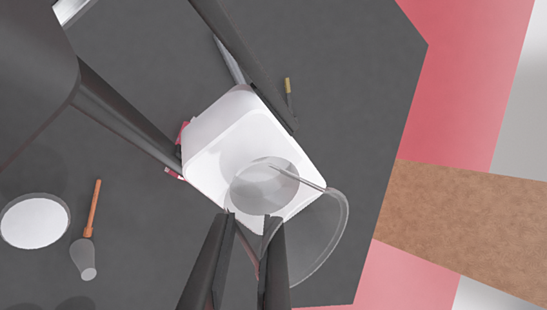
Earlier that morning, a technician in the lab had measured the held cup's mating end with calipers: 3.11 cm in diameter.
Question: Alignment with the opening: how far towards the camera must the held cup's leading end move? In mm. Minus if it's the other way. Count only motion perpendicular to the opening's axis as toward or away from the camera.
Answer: -6.0
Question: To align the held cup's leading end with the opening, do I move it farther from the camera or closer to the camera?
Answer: farther
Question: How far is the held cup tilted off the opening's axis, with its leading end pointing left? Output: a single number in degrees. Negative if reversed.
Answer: 20
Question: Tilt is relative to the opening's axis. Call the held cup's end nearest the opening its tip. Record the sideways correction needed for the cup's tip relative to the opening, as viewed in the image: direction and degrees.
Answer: Right, 20°
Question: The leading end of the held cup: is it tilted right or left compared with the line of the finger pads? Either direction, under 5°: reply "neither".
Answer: left
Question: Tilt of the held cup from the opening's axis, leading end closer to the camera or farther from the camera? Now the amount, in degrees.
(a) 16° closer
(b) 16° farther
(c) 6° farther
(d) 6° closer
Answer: d
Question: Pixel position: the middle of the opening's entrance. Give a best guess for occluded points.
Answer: (265, 187)
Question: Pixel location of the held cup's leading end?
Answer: (255, 194)
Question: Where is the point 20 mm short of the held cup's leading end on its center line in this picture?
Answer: (283, 220)
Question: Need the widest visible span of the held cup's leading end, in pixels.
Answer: 72
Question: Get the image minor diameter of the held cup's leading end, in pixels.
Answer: 46
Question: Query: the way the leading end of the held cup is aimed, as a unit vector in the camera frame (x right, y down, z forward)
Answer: [-0.61, -0.43, 0.67]
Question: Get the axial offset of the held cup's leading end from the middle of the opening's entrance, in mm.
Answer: 8.5
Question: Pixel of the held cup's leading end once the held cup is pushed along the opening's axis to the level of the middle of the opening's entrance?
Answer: (251, 182)
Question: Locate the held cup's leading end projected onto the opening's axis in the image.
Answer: (270, 198)
